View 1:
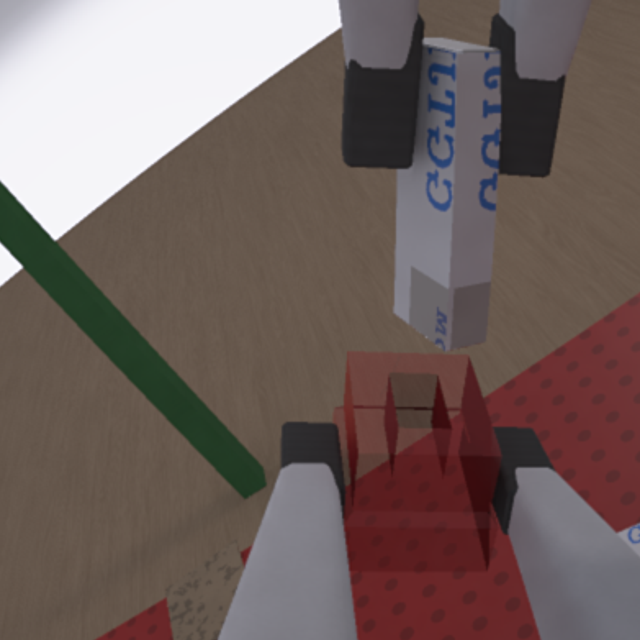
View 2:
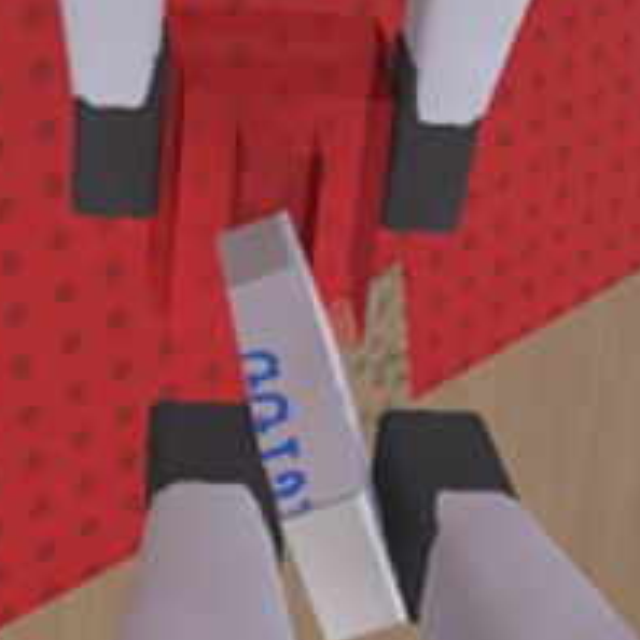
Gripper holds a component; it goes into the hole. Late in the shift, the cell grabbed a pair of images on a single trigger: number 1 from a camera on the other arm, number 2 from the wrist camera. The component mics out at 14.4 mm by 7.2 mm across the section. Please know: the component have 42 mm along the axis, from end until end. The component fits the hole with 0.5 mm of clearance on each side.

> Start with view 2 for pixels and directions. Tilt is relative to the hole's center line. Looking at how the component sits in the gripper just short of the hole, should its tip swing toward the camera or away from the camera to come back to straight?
Its tip should swing 4.7° away from the camera.

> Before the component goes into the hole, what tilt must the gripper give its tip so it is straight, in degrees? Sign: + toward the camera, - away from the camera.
-4.7°

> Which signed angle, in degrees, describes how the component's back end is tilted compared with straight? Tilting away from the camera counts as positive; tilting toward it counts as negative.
+4.7°

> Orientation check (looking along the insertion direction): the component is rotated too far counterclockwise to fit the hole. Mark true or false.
True

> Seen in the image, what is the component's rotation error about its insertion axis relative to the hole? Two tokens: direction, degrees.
anticlockwise 23.9

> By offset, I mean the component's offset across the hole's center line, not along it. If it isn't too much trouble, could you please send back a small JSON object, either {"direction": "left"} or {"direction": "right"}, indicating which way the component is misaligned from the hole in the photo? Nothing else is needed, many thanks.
{"direction": "left"}

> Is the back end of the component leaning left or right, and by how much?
Right, 1.8°

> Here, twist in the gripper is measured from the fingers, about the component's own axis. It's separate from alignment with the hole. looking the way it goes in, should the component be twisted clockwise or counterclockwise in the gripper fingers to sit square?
clockwise

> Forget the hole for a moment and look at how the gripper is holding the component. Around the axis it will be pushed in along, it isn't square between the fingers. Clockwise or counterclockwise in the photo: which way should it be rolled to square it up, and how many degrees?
clockwise, 23.8 degrees

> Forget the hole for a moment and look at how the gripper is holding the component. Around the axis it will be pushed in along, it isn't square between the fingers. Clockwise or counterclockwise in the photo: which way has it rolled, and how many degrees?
counterclockwise, 23.8 degrees
